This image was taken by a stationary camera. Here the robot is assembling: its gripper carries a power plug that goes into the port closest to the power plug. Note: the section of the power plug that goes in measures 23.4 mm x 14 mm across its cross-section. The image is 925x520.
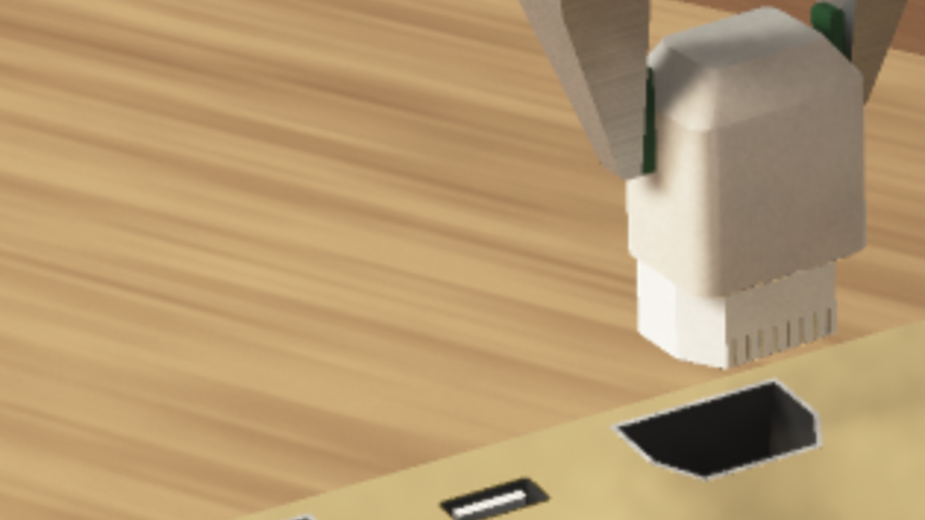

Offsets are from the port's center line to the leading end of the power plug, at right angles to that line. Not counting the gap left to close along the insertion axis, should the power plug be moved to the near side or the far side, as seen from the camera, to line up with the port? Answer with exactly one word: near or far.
near
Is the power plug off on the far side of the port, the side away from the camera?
Yes
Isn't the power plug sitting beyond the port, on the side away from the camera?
Yes
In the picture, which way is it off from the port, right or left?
right
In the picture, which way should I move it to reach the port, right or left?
left
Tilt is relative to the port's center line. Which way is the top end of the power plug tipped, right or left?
It's tipped left.
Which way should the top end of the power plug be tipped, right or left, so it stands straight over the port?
It should be tipped right.
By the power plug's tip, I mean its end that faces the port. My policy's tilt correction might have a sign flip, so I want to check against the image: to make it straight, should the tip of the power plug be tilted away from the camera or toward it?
The tip should be tilted away from the camera.
